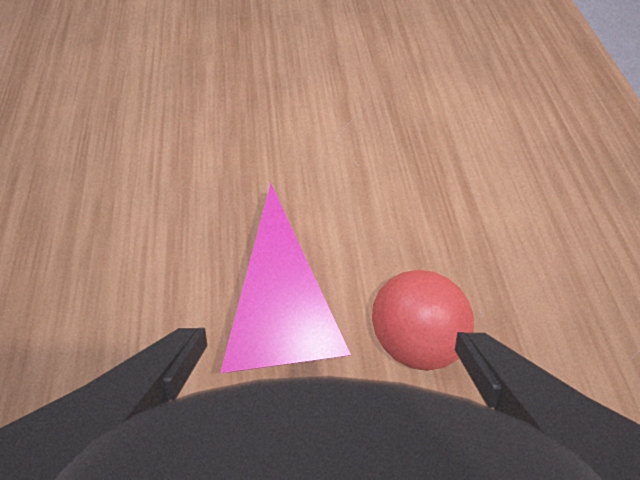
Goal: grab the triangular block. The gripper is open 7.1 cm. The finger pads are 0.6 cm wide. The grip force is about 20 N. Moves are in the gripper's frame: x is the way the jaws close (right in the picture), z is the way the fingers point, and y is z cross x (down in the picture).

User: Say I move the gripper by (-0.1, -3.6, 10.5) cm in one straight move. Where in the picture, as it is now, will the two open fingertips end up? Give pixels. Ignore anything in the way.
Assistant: (266, 172) and (391, 172)

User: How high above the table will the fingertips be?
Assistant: 2.6 cm

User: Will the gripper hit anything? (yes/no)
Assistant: no
